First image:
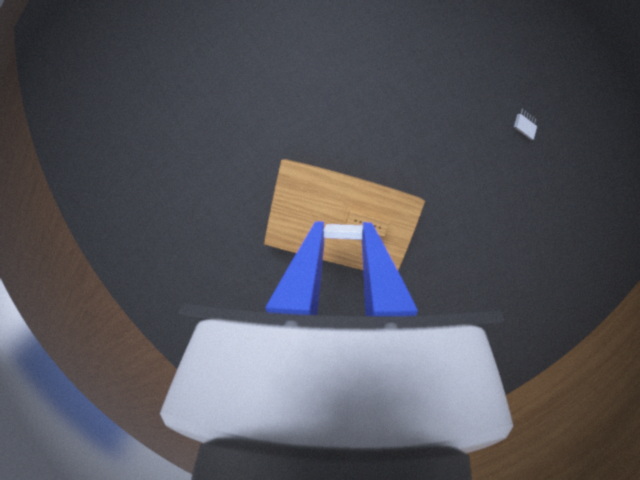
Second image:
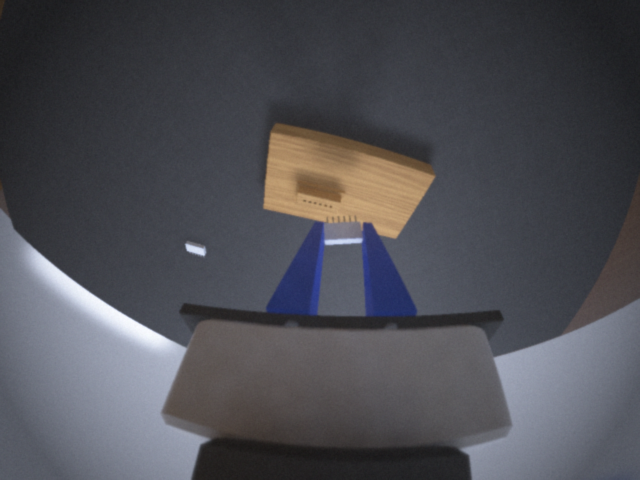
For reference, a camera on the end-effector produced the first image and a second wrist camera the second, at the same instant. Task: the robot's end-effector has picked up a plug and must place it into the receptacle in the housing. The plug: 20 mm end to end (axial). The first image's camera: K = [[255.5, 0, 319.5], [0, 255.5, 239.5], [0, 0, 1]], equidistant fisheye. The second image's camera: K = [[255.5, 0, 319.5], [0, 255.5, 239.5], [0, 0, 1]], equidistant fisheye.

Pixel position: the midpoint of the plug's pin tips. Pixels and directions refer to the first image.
(345, 225)

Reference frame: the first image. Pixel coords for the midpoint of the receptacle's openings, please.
(367, 224)

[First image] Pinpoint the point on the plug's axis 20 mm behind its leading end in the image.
(342, 235)

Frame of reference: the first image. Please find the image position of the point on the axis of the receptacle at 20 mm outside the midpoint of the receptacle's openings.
(371, 234)

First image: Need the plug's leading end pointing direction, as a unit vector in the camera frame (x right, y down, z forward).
[0.18, -0.33, 0.93]

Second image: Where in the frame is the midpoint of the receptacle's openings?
(317, 203)

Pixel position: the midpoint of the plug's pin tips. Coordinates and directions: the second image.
(341, 216)

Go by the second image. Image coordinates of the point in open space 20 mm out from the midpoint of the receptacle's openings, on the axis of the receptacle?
(314, 225)

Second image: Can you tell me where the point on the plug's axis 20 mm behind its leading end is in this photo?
(343, 241)

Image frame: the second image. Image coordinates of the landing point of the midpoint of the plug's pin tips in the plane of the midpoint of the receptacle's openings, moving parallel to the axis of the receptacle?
(341, 207)

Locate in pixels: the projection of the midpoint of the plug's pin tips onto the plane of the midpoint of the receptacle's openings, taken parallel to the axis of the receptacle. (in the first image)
(344, 221)

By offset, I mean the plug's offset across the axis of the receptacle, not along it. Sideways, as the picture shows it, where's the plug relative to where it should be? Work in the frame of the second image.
Too far right

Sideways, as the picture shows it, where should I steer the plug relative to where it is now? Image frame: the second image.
Further left

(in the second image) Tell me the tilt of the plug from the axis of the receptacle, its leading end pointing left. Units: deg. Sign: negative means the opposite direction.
+7.0

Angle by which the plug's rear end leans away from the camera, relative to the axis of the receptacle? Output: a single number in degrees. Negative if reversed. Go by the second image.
+0.6

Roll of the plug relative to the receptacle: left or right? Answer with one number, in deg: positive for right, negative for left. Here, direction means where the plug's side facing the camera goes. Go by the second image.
-15.8

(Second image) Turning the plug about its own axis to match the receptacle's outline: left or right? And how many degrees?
right, 15.8°

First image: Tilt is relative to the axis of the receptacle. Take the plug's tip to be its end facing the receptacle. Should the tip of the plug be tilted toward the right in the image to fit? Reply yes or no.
no
